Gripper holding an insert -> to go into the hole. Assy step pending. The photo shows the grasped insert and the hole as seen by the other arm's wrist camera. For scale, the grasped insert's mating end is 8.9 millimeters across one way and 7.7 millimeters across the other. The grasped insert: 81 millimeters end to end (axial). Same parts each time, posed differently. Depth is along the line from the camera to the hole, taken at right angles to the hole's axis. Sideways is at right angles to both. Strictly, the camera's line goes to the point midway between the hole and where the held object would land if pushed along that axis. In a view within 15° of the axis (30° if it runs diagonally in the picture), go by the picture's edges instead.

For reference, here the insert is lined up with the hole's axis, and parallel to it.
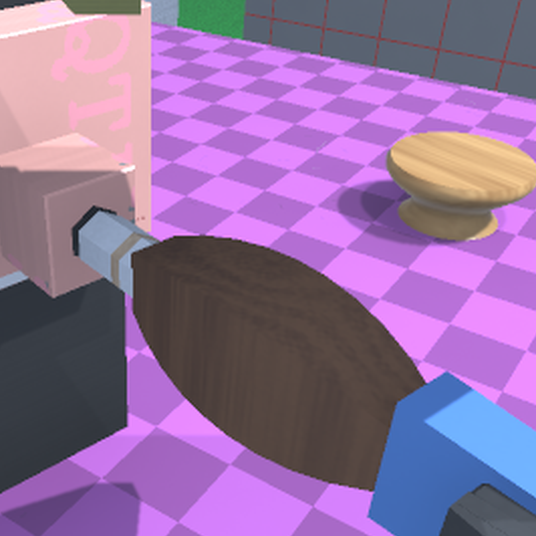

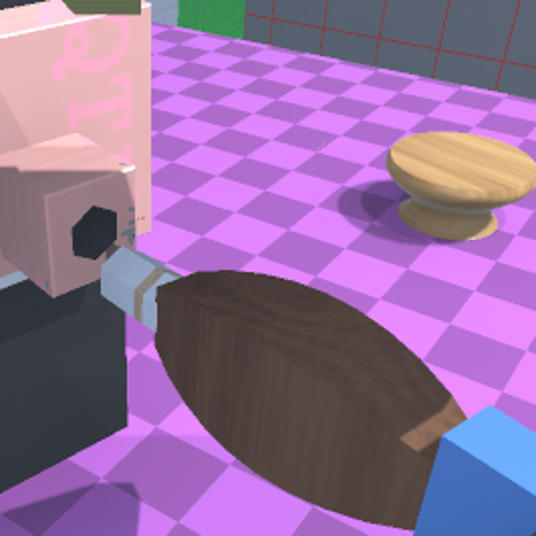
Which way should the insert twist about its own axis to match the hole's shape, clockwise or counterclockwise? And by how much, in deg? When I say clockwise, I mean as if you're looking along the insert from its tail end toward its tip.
Counterclockwise, 3°

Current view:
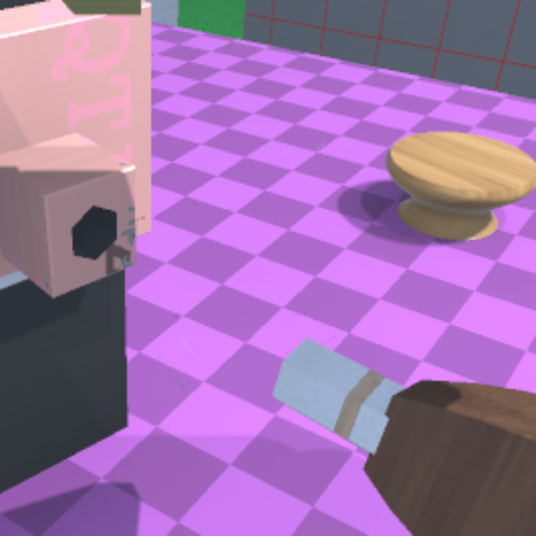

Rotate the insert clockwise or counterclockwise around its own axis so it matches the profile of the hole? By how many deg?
Counterclockwise, 17°

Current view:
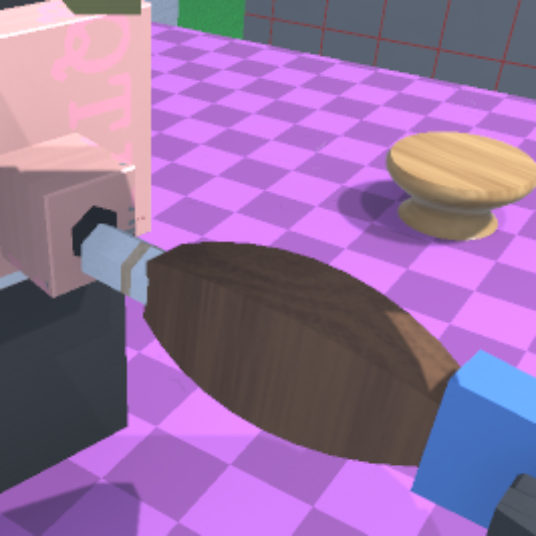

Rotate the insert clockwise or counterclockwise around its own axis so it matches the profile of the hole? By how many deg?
Counterclockwise, 4°

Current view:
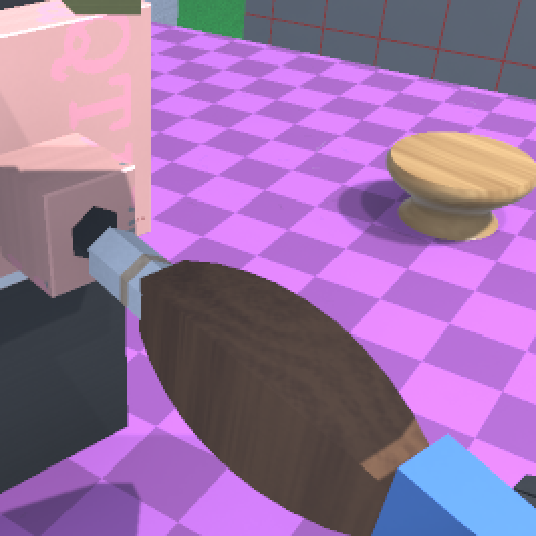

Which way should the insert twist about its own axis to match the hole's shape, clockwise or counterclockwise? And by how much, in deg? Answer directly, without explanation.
Clockwise, 1°

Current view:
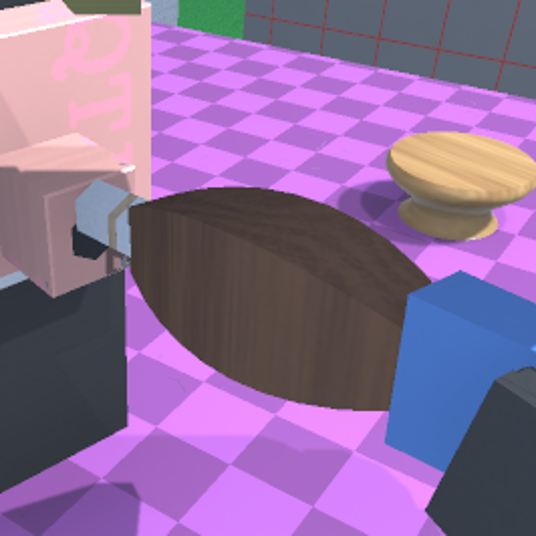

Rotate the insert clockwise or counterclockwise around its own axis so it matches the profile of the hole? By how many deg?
Counterclockwise, 4°

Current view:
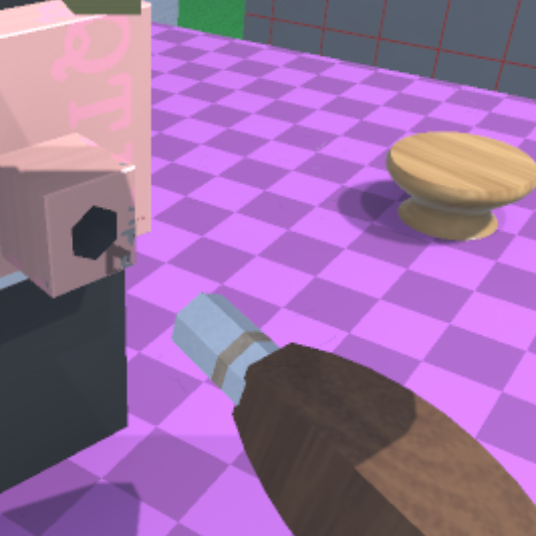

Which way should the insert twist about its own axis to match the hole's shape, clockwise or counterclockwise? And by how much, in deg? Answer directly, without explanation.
0°

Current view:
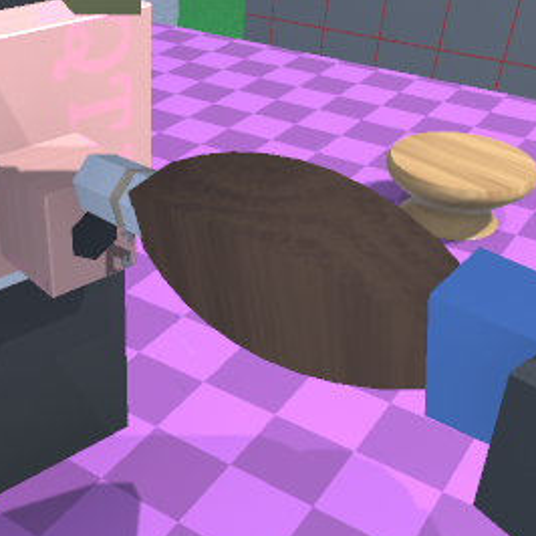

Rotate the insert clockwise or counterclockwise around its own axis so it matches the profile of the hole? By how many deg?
Clockwise, 14°
